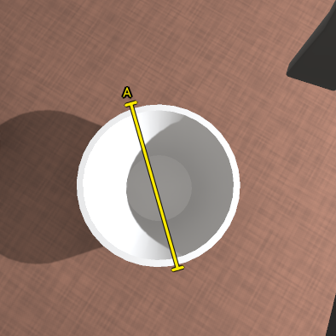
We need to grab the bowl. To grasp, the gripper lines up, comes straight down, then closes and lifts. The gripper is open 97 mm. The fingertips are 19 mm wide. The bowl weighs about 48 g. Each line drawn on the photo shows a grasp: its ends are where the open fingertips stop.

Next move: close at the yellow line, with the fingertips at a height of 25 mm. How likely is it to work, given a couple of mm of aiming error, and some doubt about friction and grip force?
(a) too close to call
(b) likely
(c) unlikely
b
